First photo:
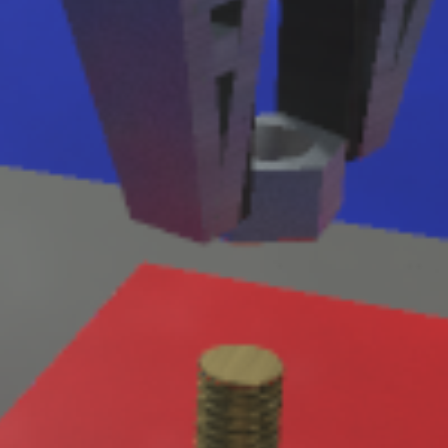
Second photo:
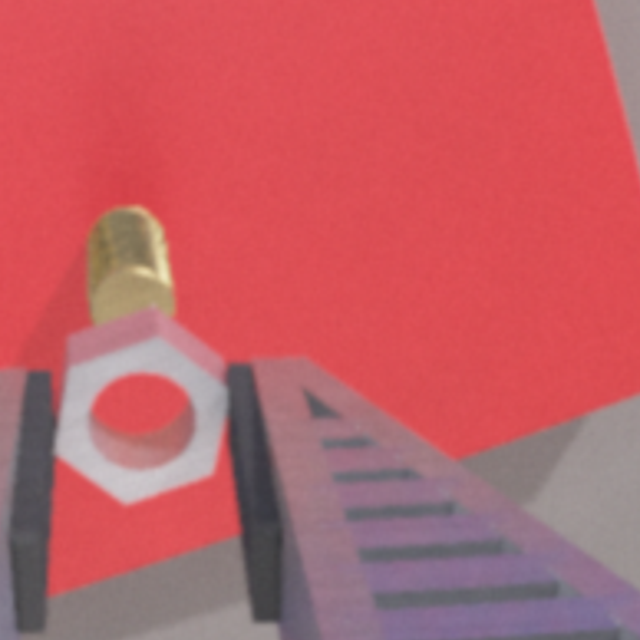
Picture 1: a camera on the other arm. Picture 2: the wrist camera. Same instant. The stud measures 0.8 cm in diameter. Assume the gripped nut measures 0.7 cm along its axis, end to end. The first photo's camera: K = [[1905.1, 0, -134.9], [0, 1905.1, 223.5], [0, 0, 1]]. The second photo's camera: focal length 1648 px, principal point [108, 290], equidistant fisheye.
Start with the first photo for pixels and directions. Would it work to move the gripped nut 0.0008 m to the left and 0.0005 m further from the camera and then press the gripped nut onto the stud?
Yes. It's already straight, so go ahead.
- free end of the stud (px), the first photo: [240, 362]
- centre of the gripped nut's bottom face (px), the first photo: [256, 214]
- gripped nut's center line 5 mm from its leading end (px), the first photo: [260, 161]
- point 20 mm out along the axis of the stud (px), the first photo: [250, 160]
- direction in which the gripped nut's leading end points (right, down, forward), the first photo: [0.02, 0.91, 0.40]
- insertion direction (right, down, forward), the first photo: [0.04, 0.91, 0.41]
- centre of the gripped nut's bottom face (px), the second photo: [137, 386]
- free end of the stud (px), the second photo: [131, 308]
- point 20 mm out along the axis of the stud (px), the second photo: [139, 400]
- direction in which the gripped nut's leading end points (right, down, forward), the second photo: [-0.04, -0.36, 0.93]
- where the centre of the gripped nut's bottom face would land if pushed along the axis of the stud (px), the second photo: [132, 318]
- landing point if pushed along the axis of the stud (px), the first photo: [249, 365]
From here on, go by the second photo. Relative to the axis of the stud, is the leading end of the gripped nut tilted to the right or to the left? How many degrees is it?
left, 1°
